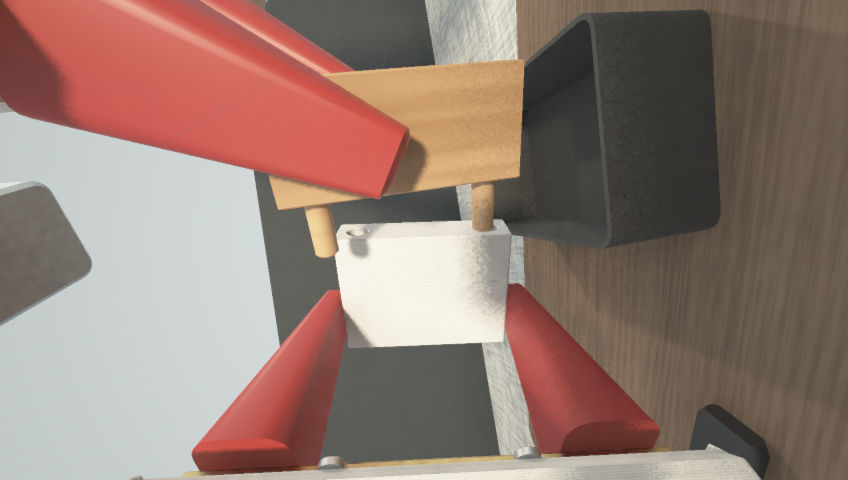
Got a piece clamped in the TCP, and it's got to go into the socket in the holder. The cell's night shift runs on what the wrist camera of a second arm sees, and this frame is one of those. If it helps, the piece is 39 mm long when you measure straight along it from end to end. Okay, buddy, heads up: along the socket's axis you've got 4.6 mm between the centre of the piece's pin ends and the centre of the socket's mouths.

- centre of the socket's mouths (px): x=422, y=229
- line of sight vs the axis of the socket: 67°
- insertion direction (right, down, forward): [0.02, 0.92, 0.40]
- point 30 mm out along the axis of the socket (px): x=419, y=127
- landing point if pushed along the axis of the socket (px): x=409, y=256
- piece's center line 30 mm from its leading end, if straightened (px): x=401, y=115
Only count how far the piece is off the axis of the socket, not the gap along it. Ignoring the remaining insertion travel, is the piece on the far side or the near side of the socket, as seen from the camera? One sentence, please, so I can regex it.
It is on the near side.
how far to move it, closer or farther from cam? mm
farther, 18.0 mm
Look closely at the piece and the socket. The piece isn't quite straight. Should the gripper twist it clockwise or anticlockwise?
clockwise
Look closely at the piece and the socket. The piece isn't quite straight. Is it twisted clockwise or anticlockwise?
anticlockwise
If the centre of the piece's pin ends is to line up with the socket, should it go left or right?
right
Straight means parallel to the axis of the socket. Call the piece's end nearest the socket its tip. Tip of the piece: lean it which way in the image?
Left
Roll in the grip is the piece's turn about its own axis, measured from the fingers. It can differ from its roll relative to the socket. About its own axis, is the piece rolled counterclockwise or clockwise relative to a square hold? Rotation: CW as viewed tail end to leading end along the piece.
counterclockwise
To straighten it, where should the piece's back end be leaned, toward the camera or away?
It should be leaned away from the camera.
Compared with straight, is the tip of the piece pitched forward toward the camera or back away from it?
The tip is pitched back away from the camera.
